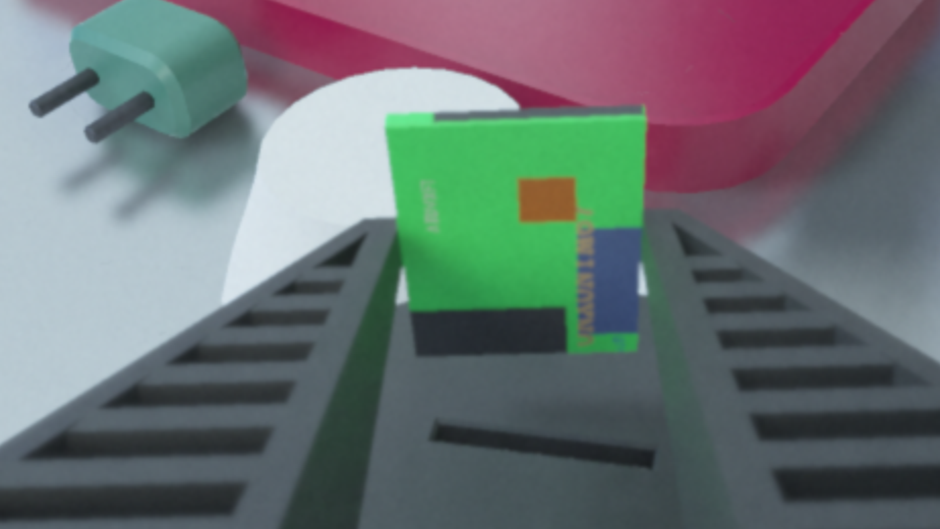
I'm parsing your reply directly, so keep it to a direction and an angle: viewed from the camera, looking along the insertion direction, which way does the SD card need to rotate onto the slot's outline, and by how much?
clockwise 12°

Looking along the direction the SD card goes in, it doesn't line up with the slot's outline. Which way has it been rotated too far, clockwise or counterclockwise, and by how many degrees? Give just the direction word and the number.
counterclockwise 12

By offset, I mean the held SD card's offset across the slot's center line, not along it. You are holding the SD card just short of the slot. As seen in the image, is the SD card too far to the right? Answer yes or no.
No

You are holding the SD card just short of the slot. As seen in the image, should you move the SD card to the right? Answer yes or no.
Yes

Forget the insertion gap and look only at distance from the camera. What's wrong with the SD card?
Too far from the camera.

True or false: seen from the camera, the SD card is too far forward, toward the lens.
False

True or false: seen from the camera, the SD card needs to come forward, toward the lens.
True

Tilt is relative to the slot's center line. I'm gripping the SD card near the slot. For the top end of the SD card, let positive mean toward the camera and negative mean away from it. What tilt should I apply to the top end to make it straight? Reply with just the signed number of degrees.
-3
